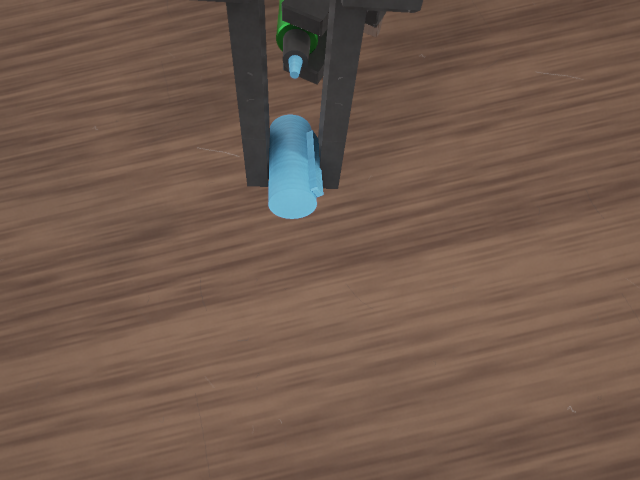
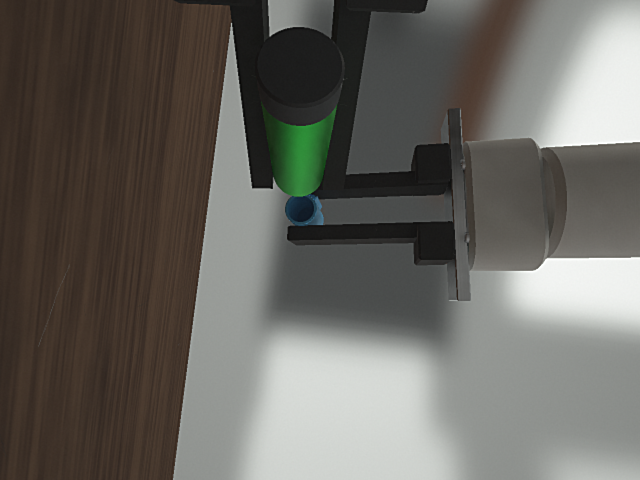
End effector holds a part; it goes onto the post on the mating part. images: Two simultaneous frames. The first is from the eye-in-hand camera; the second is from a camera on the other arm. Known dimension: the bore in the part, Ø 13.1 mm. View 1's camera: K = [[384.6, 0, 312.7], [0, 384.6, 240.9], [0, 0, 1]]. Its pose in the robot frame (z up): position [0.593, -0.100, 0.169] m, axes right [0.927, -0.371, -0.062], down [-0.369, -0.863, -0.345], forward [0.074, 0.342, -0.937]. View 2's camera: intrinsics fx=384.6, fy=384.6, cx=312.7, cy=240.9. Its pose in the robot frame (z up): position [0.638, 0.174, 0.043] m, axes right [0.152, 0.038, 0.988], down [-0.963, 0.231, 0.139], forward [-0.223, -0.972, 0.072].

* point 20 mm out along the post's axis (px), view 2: [297, 203]
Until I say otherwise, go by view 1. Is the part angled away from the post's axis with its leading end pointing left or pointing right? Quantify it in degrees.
left, 4 degrees
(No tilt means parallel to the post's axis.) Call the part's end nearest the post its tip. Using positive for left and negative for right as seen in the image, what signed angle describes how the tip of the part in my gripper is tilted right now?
4°
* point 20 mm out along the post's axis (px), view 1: [291, 113]
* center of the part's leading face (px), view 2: [300, 208]
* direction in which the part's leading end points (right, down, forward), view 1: [-0.05, -0.84, 0.53]
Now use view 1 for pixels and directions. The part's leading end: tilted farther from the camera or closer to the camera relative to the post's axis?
farther
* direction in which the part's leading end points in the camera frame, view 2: [-0.12, -0.10, -0.99]
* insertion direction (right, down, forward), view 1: [0.03, -0.92, 0.39]
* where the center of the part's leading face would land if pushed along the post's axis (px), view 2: [301, 189]
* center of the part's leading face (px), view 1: [290, 131]
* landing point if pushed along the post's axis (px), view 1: [294, 72]
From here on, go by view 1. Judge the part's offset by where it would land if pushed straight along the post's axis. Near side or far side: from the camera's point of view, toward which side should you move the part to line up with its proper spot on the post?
Far side
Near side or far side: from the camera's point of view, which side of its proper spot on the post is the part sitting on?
Near side
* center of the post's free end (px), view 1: [294, 75]
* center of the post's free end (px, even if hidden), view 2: [297, 189]
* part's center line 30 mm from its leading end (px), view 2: [308, 218]
